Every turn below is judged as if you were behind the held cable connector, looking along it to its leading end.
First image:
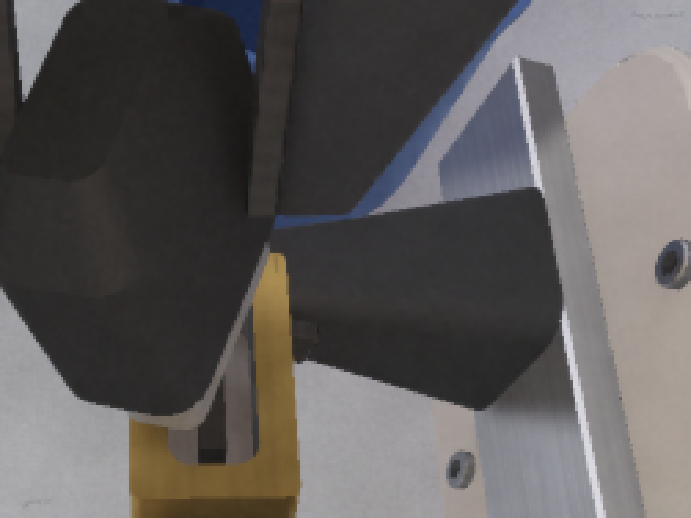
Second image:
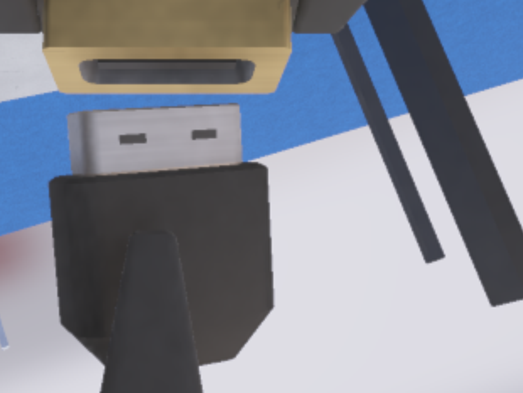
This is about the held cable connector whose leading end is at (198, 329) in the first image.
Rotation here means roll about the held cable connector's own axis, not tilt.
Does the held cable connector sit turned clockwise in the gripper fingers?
yes
